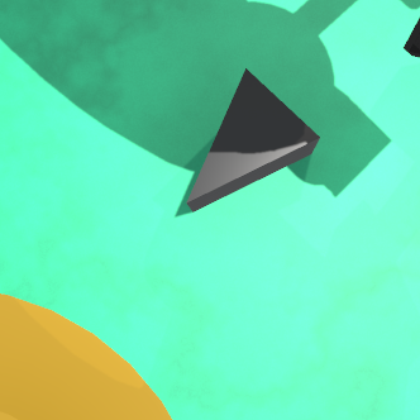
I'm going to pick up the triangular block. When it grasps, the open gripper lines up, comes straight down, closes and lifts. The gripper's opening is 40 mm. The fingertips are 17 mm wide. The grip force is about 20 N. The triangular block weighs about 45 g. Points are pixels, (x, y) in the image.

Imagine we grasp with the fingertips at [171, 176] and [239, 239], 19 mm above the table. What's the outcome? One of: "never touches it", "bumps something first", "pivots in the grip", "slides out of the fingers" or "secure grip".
secure grip
